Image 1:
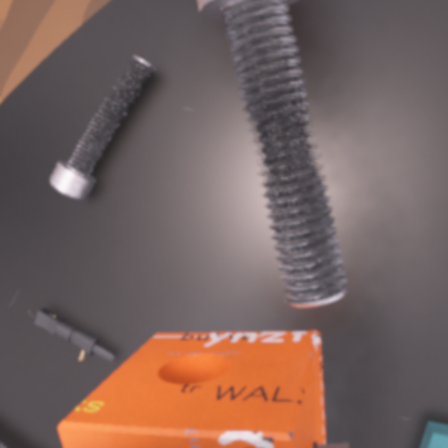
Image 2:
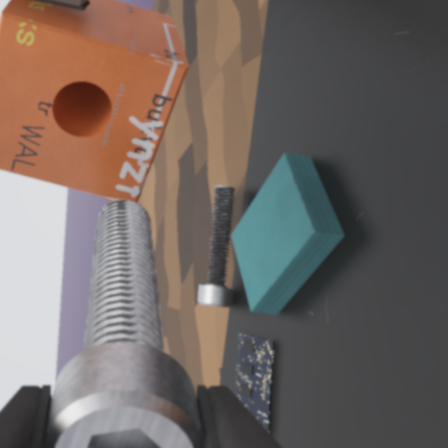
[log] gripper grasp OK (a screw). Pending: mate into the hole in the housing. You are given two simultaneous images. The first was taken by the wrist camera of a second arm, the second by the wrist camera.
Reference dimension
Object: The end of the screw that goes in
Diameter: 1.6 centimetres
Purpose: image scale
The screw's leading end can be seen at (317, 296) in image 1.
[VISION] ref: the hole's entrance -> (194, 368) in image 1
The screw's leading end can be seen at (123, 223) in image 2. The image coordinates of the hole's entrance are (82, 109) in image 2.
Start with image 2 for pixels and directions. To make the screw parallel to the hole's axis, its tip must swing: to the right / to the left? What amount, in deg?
left, 0.9 degrees
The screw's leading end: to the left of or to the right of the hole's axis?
right
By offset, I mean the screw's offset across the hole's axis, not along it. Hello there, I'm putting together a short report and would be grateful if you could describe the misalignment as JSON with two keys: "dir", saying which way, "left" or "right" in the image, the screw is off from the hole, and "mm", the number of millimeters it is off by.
{"dir": "right", "mm": 13.3}
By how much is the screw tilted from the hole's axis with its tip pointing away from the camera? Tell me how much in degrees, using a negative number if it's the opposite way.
8.2
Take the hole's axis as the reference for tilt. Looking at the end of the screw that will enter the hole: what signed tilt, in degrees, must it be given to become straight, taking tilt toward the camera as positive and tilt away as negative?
8.2°
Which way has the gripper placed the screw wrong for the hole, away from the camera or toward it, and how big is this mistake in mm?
Away from the camera, 30.5 mm.
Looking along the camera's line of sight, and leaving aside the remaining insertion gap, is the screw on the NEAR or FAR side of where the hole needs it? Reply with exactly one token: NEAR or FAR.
FAR
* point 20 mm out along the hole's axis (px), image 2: (77, 140)
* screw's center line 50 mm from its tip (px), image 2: (123, 324)
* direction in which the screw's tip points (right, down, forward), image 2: [0.04, -0.35, 0.94]
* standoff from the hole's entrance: 10.2 mm
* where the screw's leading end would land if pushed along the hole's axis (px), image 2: (123, 204)
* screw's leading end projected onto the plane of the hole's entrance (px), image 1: (319, 335)
